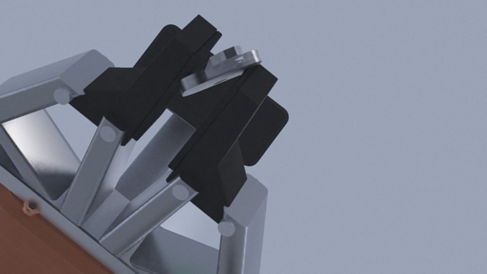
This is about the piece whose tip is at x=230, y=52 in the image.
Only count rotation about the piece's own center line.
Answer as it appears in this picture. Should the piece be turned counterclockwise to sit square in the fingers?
yes
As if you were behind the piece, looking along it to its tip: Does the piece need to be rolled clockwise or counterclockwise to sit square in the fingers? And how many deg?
clockwise, 29 deg
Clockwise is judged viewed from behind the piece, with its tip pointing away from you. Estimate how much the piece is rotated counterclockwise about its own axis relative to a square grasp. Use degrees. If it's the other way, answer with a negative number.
29
